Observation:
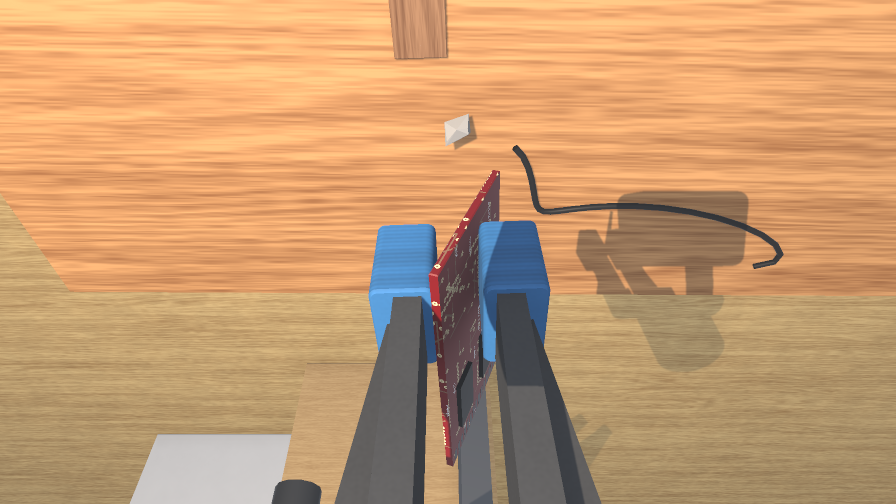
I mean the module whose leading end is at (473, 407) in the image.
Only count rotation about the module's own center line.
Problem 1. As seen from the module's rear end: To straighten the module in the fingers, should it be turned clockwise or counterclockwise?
counterclockwise
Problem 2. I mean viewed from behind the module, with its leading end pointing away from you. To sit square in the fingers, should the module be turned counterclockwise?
yes
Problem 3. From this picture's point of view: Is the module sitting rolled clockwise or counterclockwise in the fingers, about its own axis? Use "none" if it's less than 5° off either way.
clockwise
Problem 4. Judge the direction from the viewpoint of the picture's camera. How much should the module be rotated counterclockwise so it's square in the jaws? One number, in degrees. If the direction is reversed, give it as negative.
21.9
